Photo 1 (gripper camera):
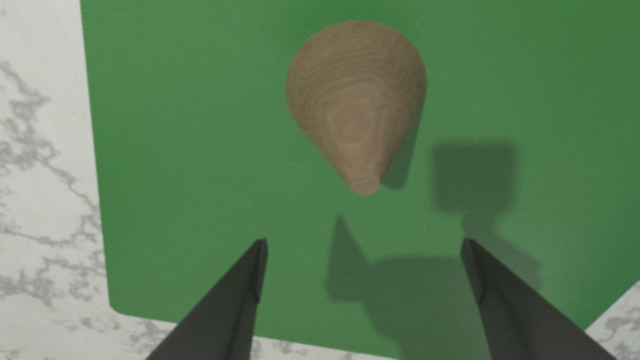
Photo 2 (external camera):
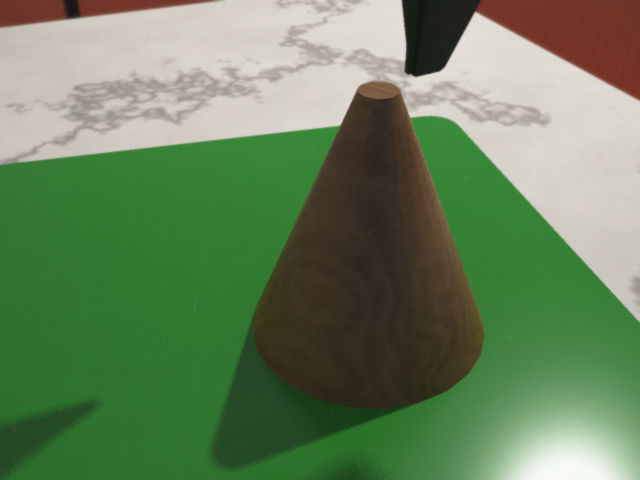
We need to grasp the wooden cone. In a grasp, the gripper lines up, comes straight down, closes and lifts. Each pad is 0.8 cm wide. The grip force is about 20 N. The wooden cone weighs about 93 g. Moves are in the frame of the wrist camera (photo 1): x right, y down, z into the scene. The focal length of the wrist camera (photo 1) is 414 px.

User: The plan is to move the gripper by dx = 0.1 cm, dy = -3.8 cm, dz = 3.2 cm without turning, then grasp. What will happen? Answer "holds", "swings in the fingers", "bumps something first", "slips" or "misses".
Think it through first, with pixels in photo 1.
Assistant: Open fingertips: (278, 150) and (438, 148)
Their height above the table: 5.6 cm
Way in: clear.
The fingers overlap it by 2.7 cm from their tips.
Width at the pads: 3.2 cm
Once gripped, the pads press on it about 20° from head-on.
Weight: about 93 g
Center of mass: (357, 113), 0.1 cm horizontally from the middle of where it's gripped
The pads can hold that.
Answer: holds
